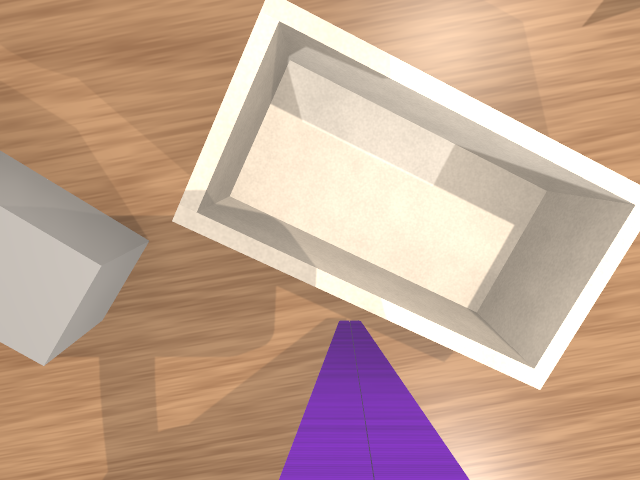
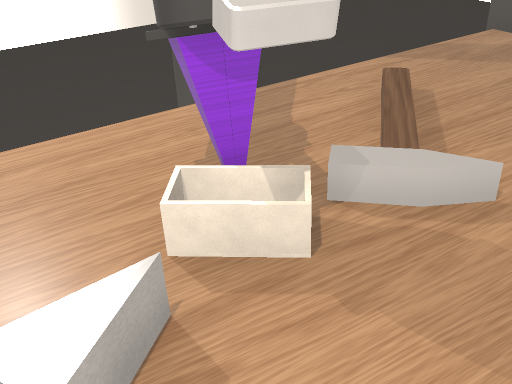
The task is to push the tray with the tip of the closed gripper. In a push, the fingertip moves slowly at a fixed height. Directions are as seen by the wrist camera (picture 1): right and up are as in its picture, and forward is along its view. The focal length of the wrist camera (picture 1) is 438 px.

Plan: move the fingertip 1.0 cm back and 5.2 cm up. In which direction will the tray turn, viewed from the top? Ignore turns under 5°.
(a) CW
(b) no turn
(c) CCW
a

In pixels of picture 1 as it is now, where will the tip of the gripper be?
(352, 142)

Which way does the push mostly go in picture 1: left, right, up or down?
up

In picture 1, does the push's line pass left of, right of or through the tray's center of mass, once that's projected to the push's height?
Left of it

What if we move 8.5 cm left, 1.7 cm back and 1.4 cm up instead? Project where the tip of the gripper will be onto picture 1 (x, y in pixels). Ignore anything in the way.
(22, 282)

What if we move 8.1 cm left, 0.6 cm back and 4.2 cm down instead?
(63, 478)
